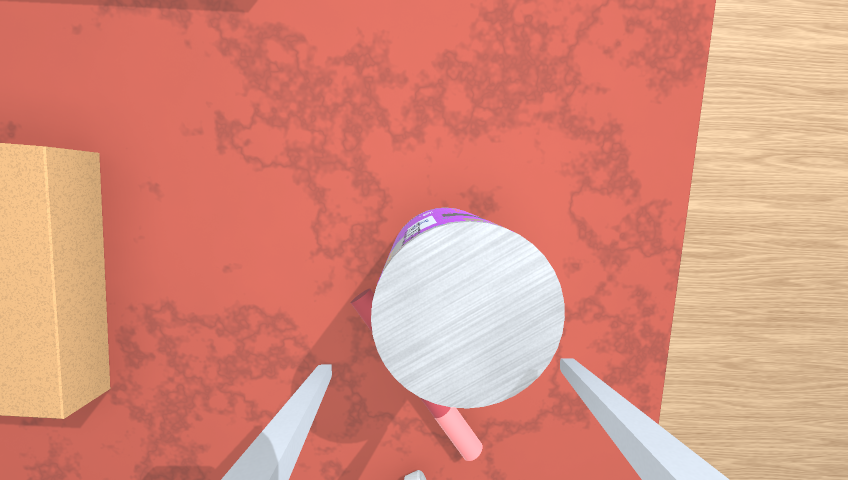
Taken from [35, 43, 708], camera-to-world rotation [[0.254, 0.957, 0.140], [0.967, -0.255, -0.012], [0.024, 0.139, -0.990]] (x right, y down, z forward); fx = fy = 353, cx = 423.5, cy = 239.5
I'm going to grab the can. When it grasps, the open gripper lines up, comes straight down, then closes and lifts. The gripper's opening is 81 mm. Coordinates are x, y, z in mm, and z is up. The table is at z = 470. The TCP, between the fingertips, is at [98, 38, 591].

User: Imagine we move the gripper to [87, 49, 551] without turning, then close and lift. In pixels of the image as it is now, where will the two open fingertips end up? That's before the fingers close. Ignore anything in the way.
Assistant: [368, 298] and [543, 294]

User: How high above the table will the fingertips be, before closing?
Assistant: 81 mm

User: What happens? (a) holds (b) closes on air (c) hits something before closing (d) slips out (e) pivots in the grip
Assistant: a
